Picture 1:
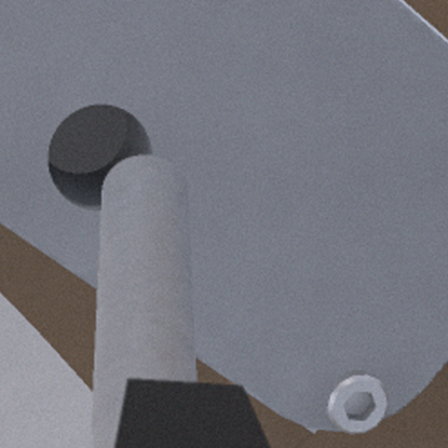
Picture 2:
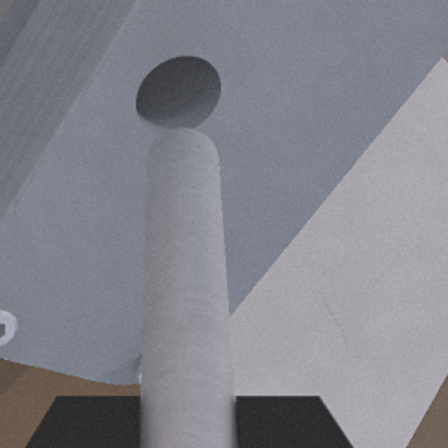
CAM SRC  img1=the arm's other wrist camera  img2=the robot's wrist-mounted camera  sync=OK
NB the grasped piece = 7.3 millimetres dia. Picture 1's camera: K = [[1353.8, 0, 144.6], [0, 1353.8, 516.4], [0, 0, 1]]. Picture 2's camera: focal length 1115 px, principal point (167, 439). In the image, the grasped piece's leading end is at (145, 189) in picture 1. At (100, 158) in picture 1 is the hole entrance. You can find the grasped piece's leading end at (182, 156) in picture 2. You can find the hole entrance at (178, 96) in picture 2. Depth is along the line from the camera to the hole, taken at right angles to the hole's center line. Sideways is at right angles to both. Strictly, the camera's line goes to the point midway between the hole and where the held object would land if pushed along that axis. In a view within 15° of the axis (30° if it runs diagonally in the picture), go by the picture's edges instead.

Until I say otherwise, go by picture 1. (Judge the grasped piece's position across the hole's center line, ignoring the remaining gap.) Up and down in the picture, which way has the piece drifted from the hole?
Down
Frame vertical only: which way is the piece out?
Toward the bottom
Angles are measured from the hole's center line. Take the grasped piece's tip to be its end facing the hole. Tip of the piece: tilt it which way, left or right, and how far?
9° to the left
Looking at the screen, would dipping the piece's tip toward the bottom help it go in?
Yes
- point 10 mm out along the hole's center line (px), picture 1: (116, 183)
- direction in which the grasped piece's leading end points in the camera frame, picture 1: [0.00, -0.69, 0.73]
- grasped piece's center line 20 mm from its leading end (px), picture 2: (184, 270)
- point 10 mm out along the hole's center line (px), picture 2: (210, 153)
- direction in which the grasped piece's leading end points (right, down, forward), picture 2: [0.00, -0.69, 0.73]
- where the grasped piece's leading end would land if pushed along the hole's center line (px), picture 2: (165, 124)
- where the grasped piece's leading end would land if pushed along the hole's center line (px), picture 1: (134, 175)
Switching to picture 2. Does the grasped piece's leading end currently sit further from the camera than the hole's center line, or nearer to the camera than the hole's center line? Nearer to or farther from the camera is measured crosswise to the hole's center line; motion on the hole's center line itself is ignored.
further
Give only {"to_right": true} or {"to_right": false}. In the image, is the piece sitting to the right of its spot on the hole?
{"to_right": false}
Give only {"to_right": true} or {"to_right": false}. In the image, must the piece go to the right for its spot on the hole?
{"to_right": true}
